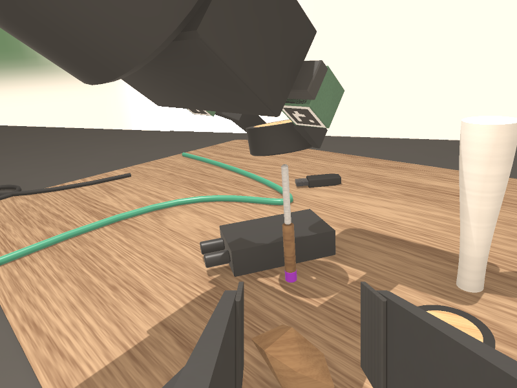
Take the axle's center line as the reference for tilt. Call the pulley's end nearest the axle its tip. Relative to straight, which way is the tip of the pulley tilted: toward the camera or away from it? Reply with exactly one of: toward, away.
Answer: toward
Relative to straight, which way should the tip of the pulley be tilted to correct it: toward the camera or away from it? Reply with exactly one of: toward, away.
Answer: away
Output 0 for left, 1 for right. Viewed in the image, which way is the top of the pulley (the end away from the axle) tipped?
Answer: 0
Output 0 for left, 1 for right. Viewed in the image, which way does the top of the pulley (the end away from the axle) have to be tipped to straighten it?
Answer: 1
